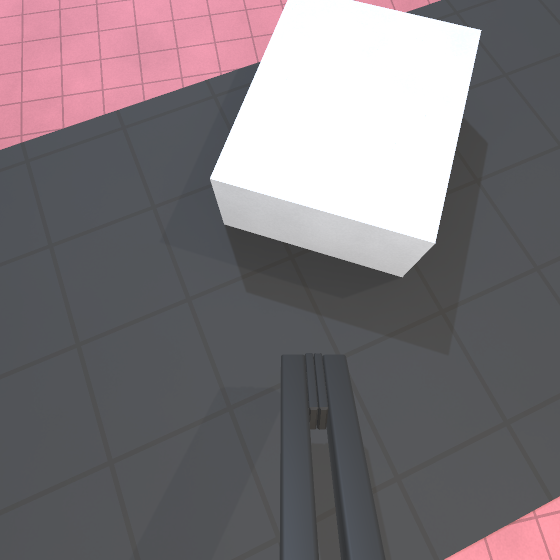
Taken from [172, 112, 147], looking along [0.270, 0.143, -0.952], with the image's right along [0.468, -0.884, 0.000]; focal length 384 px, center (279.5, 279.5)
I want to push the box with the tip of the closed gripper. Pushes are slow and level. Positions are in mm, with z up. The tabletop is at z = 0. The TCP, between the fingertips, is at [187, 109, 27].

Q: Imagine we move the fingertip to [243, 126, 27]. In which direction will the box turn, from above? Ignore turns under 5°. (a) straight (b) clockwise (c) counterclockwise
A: a

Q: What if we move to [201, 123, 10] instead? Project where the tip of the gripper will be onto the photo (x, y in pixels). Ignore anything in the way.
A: [292, 313]

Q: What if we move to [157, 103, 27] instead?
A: [282, 465]

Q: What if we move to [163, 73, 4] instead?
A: [371, 485]

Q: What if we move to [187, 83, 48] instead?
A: [413, 404]

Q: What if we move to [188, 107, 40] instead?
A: [322, 358]
